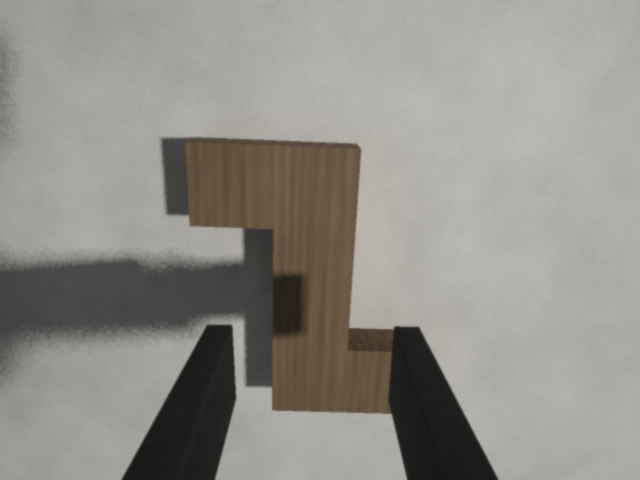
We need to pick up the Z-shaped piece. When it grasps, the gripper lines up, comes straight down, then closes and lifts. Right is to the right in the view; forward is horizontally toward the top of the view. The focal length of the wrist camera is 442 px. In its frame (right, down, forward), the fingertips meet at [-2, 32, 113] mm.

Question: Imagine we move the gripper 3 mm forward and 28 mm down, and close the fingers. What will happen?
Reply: The fingers miss it, and close on air.

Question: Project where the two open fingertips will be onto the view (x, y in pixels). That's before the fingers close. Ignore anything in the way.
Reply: [248, 303] and [375, 305]

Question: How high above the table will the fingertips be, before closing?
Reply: 27 mm

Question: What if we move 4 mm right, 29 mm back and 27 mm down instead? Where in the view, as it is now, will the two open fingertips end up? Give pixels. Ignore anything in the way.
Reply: [265, 392] and [384, 392]

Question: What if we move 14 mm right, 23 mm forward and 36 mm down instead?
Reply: [295, 234] and [421, 236]

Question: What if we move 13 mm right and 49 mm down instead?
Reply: [293, 284] and [403, 285]

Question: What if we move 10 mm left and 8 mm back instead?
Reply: [200, 390] and [352, 392]

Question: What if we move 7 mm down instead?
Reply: [239, 347] and [386, 349]

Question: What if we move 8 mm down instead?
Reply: [239, 346] and [386, 348]

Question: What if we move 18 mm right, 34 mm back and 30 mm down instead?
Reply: [307, 398] and [423, 399]
